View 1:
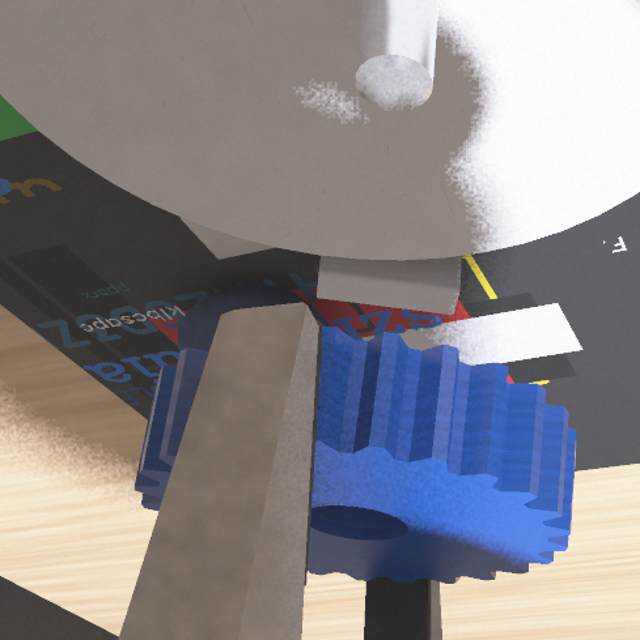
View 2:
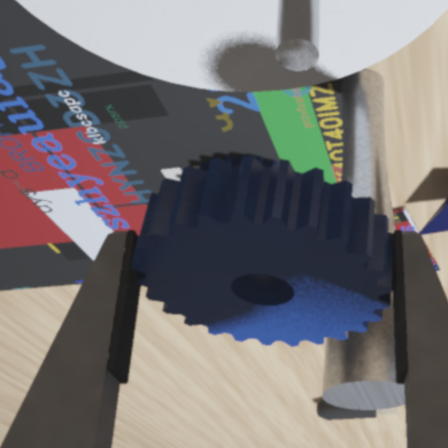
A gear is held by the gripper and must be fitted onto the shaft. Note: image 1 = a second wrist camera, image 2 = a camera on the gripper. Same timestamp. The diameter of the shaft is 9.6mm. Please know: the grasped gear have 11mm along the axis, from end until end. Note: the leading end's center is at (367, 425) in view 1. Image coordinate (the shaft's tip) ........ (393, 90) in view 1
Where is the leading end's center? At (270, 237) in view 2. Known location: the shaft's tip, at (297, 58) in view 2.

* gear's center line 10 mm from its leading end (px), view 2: (263, 283)
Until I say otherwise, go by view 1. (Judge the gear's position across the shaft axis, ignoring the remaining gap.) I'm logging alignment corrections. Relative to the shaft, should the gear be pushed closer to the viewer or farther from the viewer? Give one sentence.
It should be pushed closer to the viewer.
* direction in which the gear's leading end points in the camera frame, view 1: [0.09, -0.93, 0.36]
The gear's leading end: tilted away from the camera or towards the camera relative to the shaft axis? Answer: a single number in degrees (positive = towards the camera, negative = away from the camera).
5
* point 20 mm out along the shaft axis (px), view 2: (294, 132)
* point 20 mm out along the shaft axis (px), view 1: (381, 221)
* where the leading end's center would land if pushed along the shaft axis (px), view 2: (280, 56)
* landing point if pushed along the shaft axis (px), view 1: (394, 111)
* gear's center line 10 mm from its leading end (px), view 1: (356, 511)
